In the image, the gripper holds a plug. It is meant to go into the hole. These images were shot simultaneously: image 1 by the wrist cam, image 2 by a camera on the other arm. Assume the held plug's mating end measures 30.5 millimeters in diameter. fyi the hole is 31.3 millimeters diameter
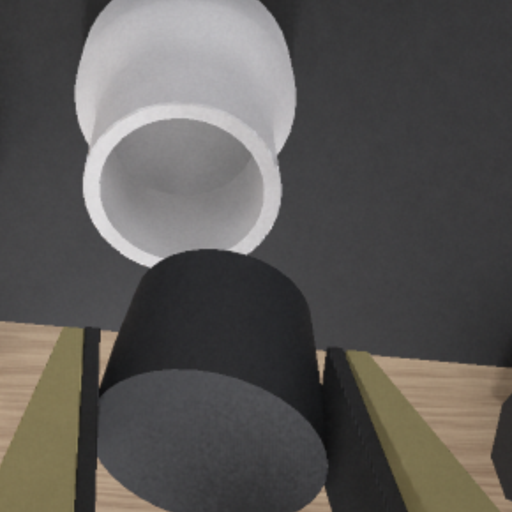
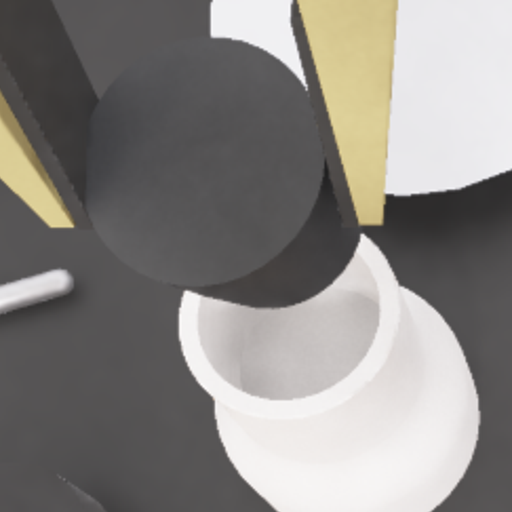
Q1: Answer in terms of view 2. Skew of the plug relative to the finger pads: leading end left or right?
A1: Right
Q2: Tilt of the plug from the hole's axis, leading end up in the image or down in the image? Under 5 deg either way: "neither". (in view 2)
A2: Up
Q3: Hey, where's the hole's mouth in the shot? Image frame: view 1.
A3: (180, 191)
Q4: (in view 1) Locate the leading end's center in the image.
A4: (221, 313)
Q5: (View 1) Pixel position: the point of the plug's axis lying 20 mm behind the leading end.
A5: (208, 421)
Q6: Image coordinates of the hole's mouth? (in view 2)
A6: (288, 313)
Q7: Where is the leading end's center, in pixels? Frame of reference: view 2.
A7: (272, 215)
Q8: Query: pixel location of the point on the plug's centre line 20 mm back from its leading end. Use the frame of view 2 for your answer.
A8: (216, 172)
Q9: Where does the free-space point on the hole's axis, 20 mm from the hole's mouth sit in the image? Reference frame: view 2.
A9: (255, 262)
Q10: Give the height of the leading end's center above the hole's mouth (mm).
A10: 36 mm
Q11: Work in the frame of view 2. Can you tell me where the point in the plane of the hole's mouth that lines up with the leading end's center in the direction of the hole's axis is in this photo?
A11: (329, 312)
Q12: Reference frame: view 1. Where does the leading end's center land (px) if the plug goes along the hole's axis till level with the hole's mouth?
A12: (217, 196)
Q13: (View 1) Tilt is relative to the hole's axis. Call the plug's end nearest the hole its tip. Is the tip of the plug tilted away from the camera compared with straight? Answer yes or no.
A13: no
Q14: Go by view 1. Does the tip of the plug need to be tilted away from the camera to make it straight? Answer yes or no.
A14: yes
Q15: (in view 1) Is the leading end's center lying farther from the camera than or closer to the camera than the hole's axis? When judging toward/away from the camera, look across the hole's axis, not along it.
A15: Farther
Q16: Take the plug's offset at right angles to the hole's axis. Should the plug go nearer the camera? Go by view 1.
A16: Yes
